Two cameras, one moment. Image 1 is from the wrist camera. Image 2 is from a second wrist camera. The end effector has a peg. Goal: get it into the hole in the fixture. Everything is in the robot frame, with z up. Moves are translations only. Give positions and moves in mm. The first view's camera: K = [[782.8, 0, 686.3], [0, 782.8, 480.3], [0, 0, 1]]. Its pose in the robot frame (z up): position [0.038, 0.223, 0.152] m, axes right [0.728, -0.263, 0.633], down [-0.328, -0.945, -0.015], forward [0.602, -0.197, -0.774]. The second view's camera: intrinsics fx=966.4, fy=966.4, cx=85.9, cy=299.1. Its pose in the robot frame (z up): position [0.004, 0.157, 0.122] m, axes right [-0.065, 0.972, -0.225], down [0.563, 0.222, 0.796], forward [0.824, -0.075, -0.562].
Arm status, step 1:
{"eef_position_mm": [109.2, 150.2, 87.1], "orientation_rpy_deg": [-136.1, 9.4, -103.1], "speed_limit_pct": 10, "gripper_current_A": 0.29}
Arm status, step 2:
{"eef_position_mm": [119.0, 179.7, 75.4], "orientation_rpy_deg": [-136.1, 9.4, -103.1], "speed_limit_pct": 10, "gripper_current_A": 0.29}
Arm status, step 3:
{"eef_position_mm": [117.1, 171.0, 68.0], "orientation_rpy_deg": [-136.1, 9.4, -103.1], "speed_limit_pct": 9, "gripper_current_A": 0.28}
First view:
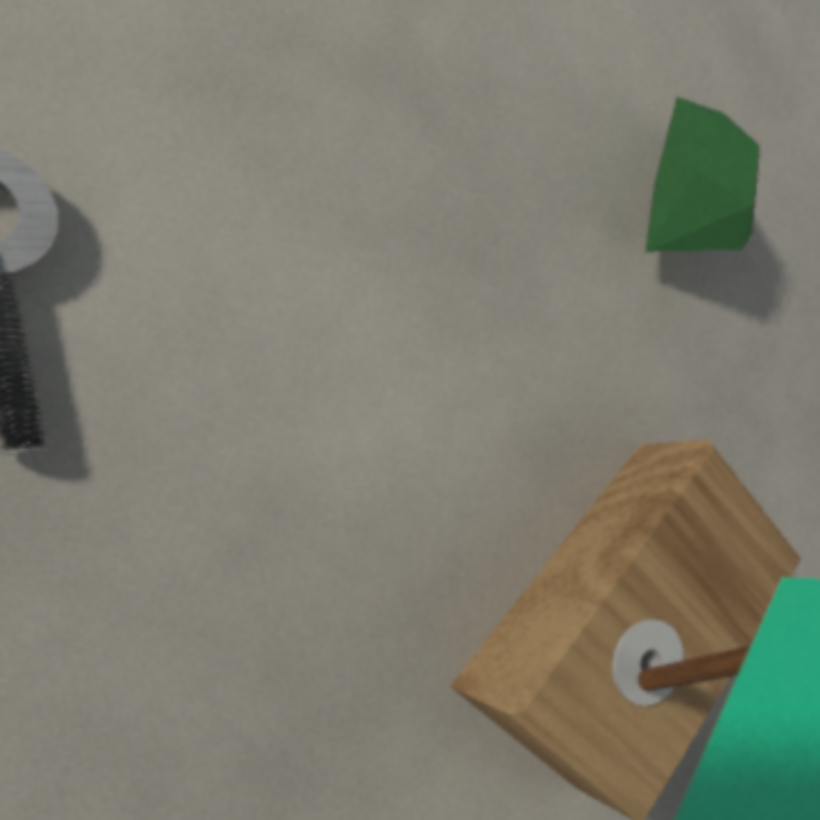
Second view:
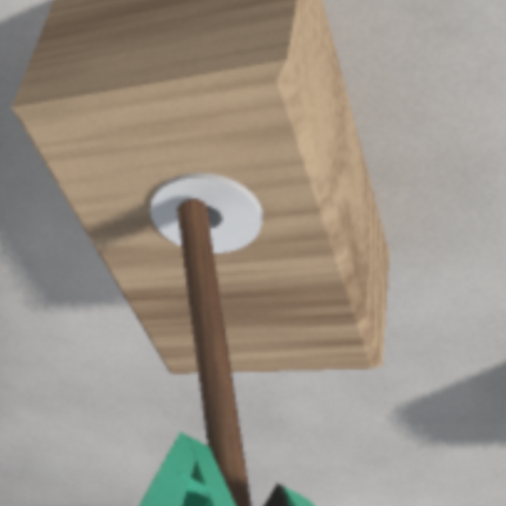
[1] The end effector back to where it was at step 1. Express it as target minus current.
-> [-7.9, -20.8, 19.1]
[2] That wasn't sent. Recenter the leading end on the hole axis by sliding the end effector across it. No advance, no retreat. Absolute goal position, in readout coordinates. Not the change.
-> [119.7, 173.4, 68.0]
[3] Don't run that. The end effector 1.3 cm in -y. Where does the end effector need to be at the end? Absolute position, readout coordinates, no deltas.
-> [117.1, 158.0, 68.0]
